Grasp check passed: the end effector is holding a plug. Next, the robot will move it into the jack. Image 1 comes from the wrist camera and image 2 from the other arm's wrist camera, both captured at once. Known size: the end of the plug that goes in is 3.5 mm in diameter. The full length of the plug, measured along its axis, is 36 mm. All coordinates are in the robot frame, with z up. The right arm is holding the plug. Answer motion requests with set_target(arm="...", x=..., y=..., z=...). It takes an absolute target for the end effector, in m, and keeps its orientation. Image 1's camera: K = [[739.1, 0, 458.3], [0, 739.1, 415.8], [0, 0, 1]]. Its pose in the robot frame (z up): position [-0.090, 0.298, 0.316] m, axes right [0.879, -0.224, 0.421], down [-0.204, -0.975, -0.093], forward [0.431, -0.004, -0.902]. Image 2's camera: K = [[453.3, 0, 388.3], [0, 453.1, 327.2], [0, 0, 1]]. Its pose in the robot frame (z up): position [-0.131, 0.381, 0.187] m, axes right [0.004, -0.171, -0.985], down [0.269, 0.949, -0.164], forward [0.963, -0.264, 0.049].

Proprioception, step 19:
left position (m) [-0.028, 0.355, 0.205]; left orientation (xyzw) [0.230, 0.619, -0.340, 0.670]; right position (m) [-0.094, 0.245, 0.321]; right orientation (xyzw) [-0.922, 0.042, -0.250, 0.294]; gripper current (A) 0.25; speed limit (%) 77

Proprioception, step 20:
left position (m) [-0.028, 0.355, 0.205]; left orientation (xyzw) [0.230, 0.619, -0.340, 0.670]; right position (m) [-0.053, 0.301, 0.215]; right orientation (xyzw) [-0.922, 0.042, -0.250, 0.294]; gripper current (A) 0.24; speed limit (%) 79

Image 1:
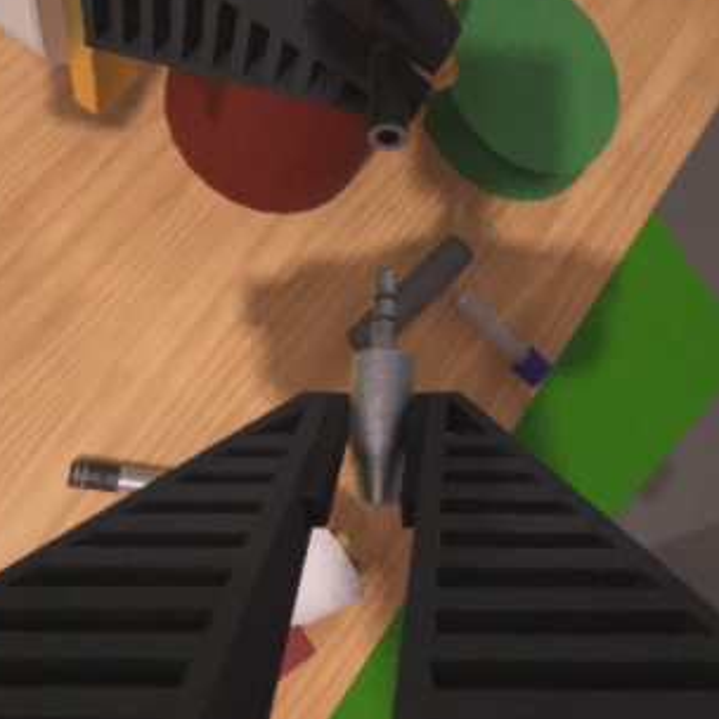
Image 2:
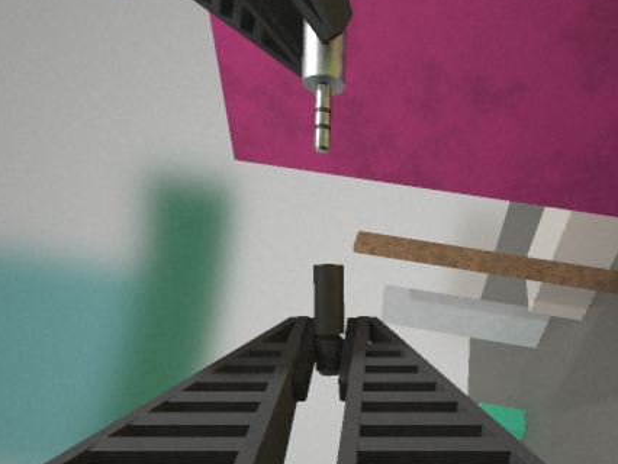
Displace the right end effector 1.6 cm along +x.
set_target(arm="right", x=-0.037, y=0.301, z=0.215)
